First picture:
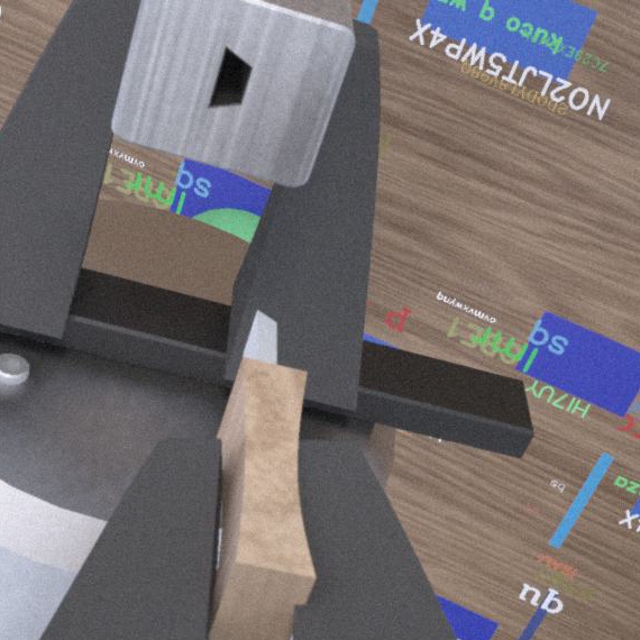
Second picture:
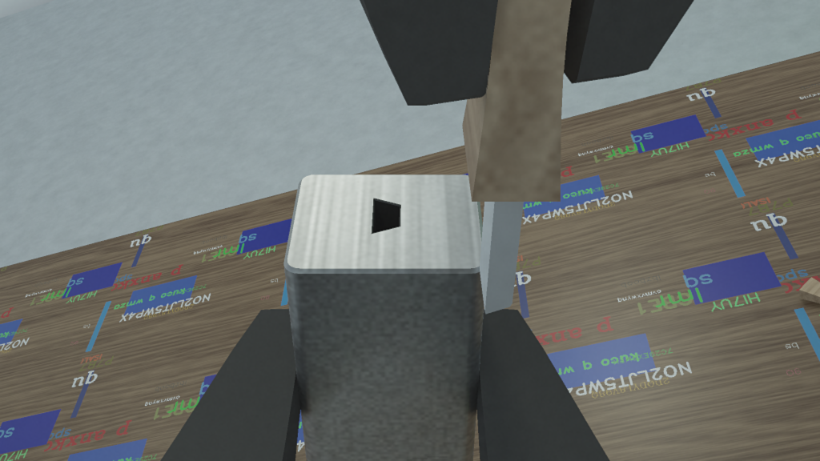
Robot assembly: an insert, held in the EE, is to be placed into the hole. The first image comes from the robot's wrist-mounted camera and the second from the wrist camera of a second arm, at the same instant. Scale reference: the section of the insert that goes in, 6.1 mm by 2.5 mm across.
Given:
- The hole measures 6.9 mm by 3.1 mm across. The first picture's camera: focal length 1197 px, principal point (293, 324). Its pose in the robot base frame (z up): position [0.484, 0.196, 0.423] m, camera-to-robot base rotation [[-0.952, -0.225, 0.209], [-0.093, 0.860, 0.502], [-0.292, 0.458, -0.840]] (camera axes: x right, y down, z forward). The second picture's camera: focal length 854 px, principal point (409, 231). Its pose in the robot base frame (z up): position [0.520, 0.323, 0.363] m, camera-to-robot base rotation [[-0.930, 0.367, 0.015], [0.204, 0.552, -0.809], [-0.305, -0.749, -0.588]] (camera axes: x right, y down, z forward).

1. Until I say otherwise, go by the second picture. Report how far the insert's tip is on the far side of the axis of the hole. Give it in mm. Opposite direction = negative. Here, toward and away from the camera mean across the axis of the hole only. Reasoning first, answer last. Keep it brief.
The second picture: tip at (495, 294), hole at (386, 215)
The first picture: tip at (261, 331), hole at (231, 82)
Let g be the gap along the axis, d the offset away from the second picture's camera, and s the offset to the right in the second picture
s ≈ 11.4 mm
In the second picture it looks -7.3 mm out along the axis: 0.81 g + 0.59 d - 0.04 s = -7.3
In the first picture it looks 27.1 mm out along the axis: 0.37 g - 0.91 d + 0.19 s = 27.1
Solving: g = 8.9 mm, d = -23.8 mm
Answer: -23.8
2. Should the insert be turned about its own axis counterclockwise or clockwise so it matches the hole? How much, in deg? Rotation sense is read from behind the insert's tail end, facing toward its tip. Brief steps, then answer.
Across its tip, its midline runs from (483, 294) to (507, 294)
Matched to the hole, that would run from (483, 293) to (507, 294)
So it's rolled about 1° counterclockwise
Answer: Clockwise, 1°
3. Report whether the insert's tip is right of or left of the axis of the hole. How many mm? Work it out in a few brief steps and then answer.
Tip at (495, 294), hole at (386, 215)
Gap along the axis ≈ 8.8 mm
Pushed straight in, it lands at (490, 362)
Its miss has a component of 105.4 px right
Scale that way ≈ 9.23 px/mm
Offset = 105.4 / 9.23 = 11.4 mm
Answer: Right, 11.4 mm
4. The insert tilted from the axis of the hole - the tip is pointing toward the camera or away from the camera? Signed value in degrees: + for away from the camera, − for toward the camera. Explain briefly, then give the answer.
If it were straight, the insert would be seen about 49° from end-on
It's seen about 49° from end-on
Its tail end leans 49 - 49 = 0°
Answer: 0
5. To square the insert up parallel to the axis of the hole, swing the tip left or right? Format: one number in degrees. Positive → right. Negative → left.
1
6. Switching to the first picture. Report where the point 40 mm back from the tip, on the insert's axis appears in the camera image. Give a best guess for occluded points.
(257, 590)
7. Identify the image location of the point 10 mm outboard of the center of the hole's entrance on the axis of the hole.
(227, 119)
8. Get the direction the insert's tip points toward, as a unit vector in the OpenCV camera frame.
[-0.02, -0.55, 0.84]
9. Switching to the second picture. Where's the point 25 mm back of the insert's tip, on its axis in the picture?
(520, 36)
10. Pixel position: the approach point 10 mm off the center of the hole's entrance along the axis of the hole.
(385, 143)
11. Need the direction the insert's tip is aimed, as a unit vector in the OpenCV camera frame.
[-0.01, 0.80, 0.60]
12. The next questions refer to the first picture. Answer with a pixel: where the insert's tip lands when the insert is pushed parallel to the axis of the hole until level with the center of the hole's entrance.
(262, 291)
